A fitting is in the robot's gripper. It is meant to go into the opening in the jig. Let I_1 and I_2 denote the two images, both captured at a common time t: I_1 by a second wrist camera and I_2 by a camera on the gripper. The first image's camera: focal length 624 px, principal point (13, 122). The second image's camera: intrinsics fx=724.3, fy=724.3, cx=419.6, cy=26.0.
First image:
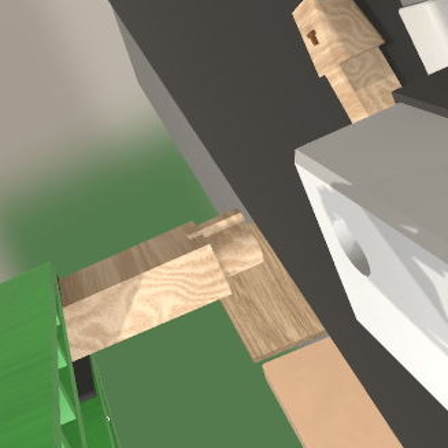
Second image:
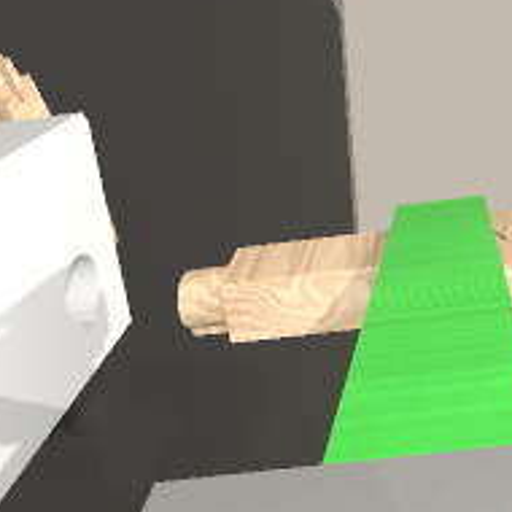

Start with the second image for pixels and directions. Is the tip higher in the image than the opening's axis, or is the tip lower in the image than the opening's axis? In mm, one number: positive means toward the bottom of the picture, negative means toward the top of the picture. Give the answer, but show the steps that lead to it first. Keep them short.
Tip at (188, 299), opening at (82, 288)
Gap along the axis ≈ 16.9 mm
Pushed straight in, it lands at (105, 308)
Its miss has a component of 23.2 px toward the bottom of the picture
Scale that way ≈ 5.47 px/mm
Offset = 23.2 / 5.47 = 4.2 mm
Final answer: 4.2

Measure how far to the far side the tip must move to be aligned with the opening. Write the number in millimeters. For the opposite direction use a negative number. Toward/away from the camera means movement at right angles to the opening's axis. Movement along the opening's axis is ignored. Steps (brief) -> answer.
The second image: tip at (188, 299), opening at (82, 288)
The first image: tip at (251, 238), opening at (351, 248)
Let g be the gap along the axis, d the offset away from the second image's camera, and s the offset downward in the second image
s ≈ 4.2 mm
In the second image it looks 19.0 mm out along the axis: 0.88 g + 0.47 d - 0.01 s = 19.0
In the first image it looks -9.8 mm across the axis (down is positive): -0.87 d - 0.48 s = -9.8
Solving: g = 16.9 mm, d = 8.9 mm
Final answer: -8.9
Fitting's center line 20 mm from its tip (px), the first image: (166, 275)
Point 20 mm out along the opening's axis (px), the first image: (261, 286)
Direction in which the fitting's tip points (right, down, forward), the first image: [0.90, -0.43, -0.10]
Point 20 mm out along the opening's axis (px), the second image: (186, 276)
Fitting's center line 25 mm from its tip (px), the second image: (312, 284)
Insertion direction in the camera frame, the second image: [-0.99, 0.13, 0.04]
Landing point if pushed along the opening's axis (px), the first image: (324, 206)

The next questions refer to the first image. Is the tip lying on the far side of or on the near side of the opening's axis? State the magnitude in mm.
0.9 mm to the far side

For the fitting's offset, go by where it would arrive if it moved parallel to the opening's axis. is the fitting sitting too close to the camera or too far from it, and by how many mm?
too far from the camera, 0.9 mm
